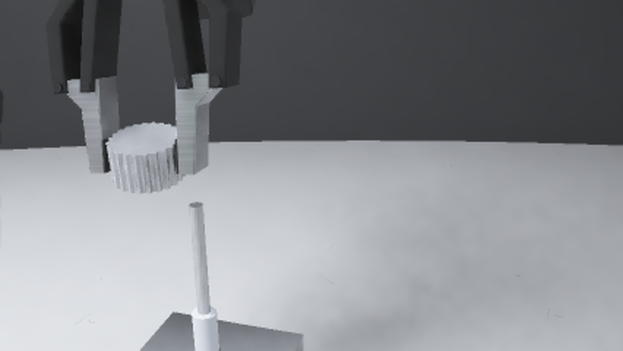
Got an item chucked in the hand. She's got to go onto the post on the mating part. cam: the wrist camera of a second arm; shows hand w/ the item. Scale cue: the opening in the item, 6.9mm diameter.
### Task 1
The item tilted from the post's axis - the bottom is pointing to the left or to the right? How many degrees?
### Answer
right, 2°
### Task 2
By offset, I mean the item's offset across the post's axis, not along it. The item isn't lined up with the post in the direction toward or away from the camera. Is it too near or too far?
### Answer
Too far
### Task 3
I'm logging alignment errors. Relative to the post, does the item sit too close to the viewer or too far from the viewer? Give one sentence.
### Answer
It sits too far from the viewer.
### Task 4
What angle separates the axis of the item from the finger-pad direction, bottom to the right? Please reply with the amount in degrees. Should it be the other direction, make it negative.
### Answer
-3
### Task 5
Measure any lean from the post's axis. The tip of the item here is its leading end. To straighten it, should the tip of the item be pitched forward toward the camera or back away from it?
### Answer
The tip should be pitched forward toward the camera.
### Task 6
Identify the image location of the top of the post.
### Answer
(195, 204)
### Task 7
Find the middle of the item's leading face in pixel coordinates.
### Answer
(149, 174)
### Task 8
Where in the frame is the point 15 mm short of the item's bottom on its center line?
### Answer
(145, 146)
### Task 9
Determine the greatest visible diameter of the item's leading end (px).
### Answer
69 px
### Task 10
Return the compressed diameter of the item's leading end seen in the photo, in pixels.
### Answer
33 px
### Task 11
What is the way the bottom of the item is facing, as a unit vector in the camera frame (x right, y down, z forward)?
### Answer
[0.04, 0.83, 0.55]
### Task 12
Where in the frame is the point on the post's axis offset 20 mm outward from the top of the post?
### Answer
(193, 163)
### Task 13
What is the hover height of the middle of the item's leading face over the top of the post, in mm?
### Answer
11.8 mm
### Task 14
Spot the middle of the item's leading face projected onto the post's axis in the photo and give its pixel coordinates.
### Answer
(194, 180)
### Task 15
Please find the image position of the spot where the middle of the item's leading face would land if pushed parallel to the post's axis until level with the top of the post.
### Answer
(151, 197)
